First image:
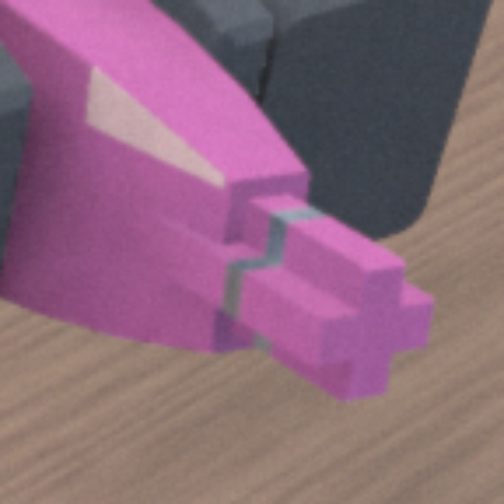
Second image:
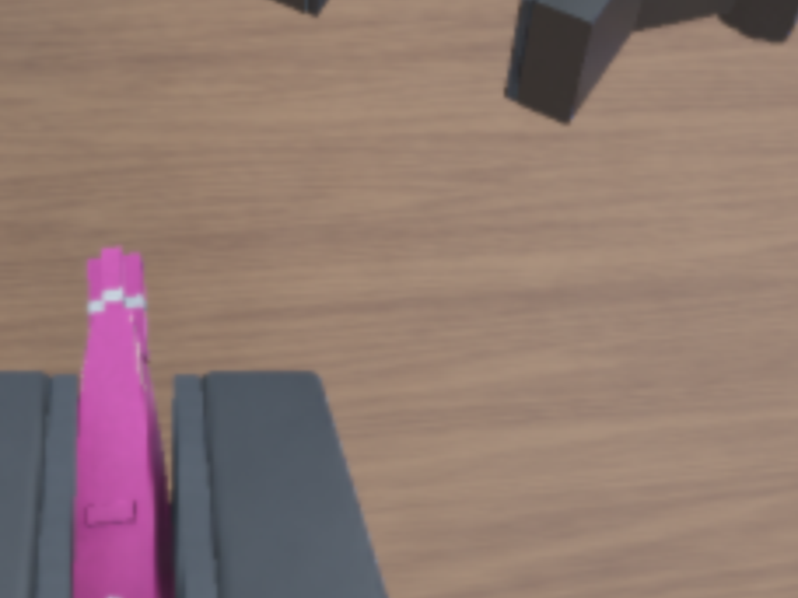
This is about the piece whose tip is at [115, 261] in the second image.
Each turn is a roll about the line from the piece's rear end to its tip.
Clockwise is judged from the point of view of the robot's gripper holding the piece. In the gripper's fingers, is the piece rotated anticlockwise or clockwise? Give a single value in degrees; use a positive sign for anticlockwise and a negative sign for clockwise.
10.3

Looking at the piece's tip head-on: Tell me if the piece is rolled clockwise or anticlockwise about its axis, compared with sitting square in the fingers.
Clockwise

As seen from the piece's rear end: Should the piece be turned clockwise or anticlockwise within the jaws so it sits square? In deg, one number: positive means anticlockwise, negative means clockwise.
-10.3
